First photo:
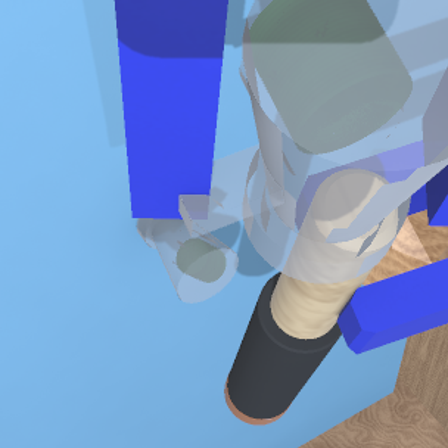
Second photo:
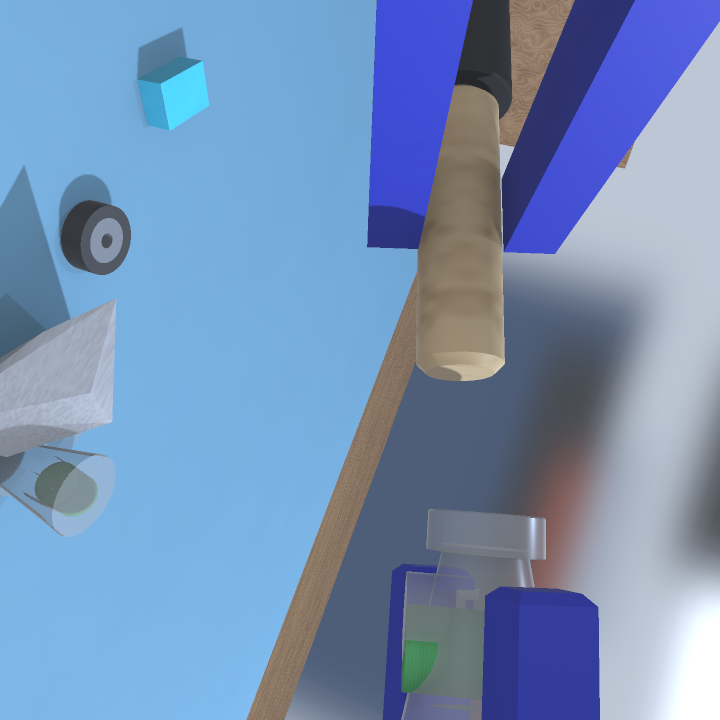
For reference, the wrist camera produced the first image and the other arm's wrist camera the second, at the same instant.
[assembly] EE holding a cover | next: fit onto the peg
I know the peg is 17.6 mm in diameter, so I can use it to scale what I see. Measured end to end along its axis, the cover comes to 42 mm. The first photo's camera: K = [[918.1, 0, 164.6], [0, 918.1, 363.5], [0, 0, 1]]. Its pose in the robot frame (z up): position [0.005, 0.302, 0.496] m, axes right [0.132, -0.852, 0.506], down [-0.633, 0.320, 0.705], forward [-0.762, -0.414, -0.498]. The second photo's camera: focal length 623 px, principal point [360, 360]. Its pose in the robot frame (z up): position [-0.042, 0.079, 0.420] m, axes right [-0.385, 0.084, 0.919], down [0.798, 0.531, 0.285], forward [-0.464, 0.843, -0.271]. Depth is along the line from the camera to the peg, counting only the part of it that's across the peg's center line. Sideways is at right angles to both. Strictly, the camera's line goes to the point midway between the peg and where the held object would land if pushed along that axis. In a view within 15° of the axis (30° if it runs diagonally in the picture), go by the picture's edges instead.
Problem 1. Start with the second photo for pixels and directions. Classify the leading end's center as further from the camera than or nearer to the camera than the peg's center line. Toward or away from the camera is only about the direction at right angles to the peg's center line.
Further
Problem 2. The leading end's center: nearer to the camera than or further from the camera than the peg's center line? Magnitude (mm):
Further, 19 mm
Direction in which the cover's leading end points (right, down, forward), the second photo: [0.08, -0.97, 0.24]
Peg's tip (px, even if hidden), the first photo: [360, 205]
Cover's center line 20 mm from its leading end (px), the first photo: [342, 147]
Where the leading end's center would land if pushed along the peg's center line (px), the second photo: [484, 392]
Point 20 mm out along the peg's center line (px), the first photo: [387, 155]
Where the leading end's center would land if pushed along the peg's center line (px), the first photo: [292, 271]
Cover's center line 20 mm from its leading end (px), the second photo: [483, 612]
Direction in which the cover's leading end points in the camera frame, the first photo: [0.00, 0.29, 0.96]
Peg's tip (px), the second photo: [459, 373]
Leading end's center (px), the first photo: [319, 212]
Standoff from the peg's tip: 27 mm
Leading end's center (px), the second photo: [486, 513]
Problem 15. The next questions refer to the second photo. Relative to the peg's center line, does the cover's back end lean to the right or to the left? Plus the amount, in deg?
Left, 3 deg
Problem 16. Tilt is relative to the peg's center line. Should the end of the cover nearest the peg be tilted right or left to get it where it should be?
left
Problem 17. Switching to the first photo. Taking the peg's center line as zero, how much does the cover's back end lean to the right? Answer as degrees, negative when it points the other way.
-2
